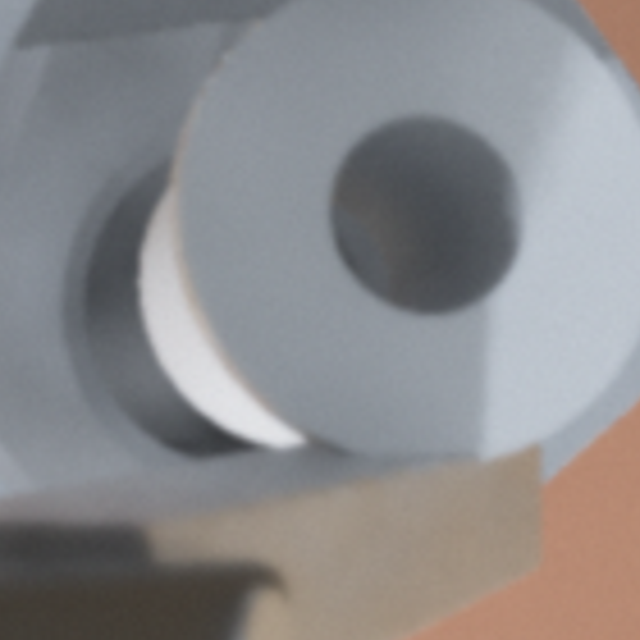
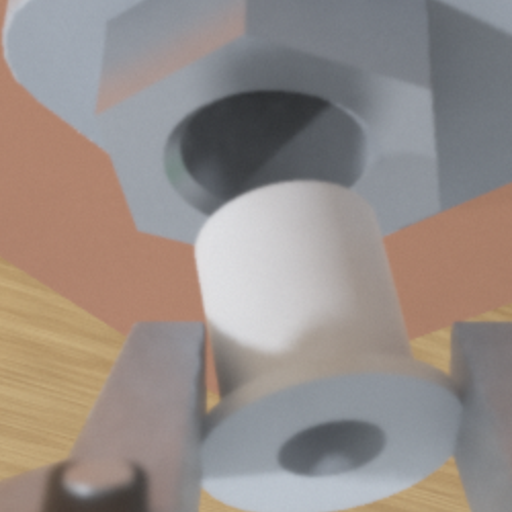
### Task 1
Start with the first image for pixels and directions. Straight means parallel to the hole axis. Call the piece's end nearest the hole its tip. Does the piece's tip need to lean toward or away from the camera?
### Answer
It needs to lean toward the camera.
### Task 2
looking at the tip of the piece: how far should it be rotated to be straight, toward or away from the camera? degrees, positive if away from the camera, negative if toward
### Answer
-4°
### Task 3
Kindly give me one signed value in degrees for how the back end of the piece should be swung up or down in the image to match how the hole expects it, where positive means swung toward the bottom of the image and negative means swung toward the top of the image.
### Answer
+11°
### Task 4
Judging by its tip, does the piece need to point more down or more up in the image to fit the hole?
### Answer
up
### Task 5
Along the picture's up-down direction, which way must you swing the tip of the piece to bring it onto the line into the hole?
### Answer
Upward
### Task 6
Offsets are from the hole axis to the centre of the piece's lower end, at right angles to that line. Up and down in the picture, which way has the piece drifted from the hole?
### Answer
Up
